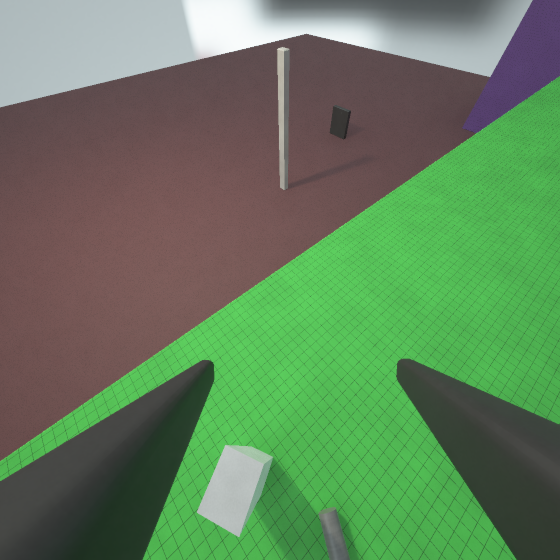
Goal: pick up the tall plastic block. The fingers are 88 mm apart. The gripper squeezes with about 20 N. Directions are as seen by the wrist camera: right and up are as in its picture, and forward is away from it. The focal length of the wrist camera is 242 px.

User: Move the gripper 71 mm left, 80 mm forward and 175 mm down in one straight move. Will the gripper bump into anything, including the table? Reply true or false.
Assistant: false

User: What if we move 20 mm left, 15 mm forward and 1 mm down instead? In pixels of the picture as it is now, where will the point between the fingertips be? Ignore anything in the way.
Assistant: (265, 361)

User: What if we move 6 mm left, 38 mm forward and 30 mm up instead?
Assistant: (290, 301)
